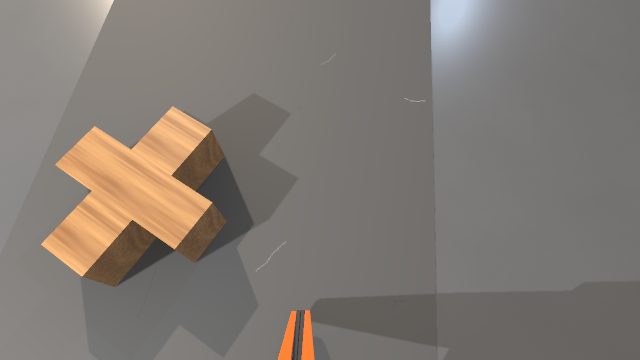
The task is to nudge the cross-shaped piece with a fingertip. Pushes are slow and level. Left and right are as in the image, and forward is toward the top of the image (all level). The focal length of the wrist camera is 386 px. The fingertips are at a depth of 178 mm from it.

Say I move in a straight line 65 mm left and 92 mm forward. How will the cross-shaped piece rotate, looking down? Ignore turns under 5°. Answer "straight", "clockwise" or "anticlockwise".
anticlockwise

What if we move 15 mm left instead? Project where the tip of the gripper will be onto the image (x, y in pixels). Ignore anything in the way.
(268, 316)
